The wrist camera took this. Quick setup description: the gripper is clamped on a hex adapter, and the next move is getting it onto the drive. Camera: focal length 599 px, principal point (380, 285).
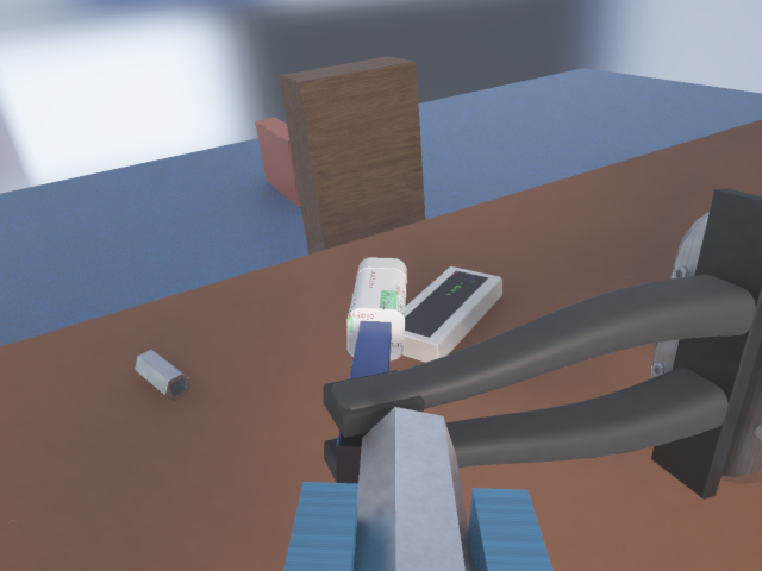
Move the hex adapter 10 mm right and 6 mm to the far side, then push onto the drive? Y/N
No. That move goes the wrong way. Turn the hex adapter 10 degrees counterclockwise, as seen from its rear end. Shift the hex adapter 10 mm left and 6 mm to the far side. Then push it straight on.
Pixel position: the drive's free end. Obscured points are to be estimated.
(359, 466)
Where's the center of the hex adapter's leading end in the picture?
(409, 446)
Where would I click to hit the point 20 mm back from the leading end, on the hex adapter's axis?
(412, 517)
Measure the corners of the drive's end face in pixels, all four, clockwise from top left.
(336, 445), (383, 447), (382, 486), (336, 483)
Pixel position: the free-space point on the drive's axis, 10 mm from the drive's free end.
(355, 500)
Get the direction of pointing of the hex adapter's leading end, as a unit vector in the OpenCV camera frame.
[0.02, -0.34, 0.94]
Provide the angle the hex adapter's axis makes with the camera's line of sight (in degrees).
35
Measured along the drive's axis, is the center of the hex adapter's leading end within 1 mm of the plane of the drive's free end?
yes
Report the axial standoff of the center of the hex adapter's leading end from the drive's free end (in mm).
1
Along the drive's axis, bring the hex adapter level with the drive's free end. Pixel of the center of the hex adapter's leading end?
(409, 443)
